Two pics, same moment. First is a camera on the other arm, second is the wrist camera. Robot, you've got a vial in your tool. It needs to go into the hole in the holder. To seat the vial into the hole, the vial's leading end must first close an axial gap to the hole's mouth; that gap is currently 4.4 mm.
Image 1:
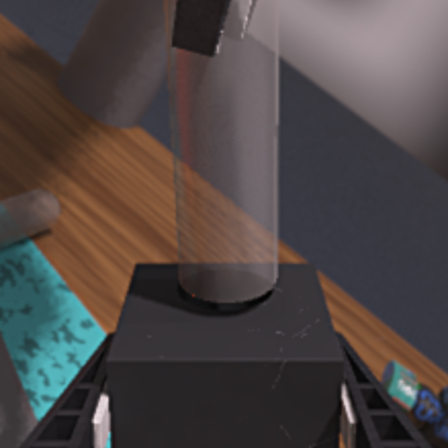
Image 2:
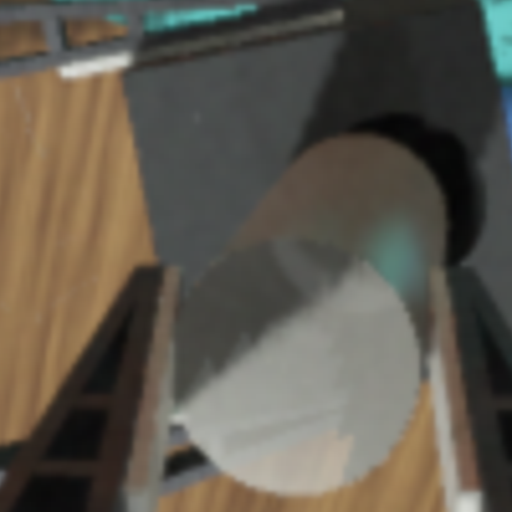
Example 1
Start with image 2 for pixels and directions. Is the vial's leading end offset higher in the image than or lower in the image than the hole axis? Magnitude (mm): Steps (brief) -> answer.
Leading end at (358, 222), hole at (398, 202)
Gap along the axis ≈ 4.4 mm
Pushed straight in, it lands at (357, 215)
Its miss has a component of 13.6 px toward the bottom of the picture
Scale that way ≈ 8.26 px/mm
Offset = 13.6 / 8.26 = 1.6 mm
Answer: 1.6 mm lower
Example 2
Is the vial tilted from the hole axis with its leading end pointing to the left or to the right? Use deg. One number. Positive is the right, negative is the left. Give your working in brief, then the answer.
Leading end at (358, 222)
50 mm back along its center line: (314, 320)
If it were straight, that would be at (373, 321)
The difference has a component of 59.4 px to the left
At about 10.92 px/mm, that's 59.4 / 10.92 = 5.4 mm
Its back end leans asin(5.4 / 50) = 6° that way, so its leading end points to the right
Answer: 6
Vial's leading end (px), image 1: (228, 280)
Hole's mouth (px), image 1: (225, 288)
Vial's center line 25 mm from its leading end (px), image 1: (225, 173)
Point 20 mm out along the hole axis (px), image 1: (225, 204)
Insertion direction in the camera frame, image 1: [0.00, 0.96, 0.29]
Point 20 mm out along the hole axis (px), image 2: (407, 233)
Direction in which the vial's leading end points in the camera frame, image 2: [0.10, 0.03, 0.99]
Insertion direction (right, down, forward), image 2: [-0.01, 0.03, 1.00]
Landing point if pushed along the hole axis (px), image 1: (228, 298)
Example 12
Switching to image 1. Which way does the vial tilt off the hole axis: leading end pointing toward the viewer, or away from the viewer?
Away
